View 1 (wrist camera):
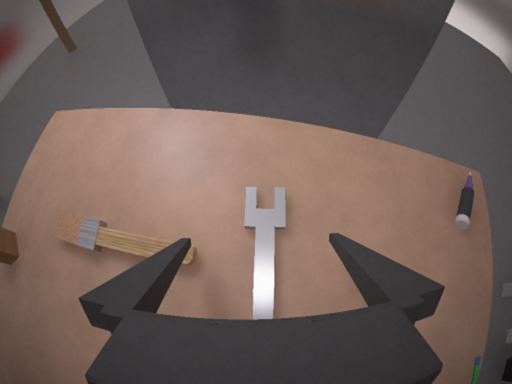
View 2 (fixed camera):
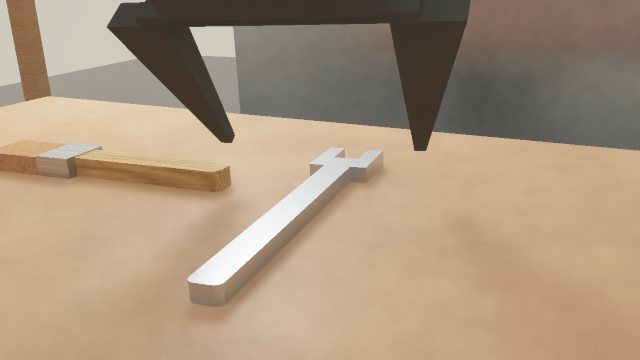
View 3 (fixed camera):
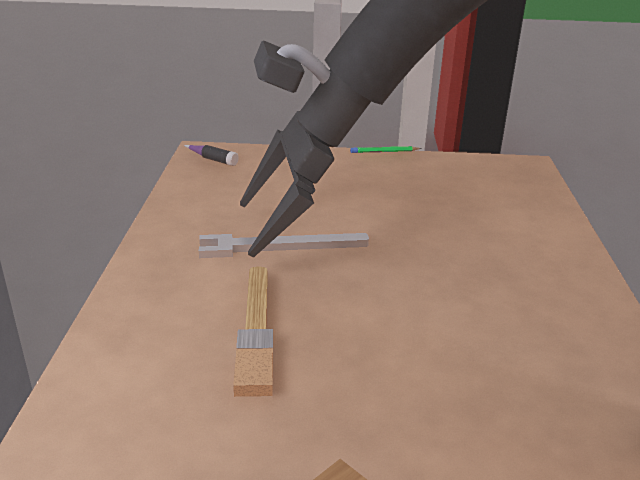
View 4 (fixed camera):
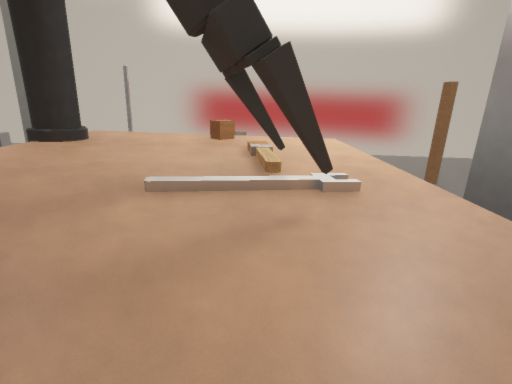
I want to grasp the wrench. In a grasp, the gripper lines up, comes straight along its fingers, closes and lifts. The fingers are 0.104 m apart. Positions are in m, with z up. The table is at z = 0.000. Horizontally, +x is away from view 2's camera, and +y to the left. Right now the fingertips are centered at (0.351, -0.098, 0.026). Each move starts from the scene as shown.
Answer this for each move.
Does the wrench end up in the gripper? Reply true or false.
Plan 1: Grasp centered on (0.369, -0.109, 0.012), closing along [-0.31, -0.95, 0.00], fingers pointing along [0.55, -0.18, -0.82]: false
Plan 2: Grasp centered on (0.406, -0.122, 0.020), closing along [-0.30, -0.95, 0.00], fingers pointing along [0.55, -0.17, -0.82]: false
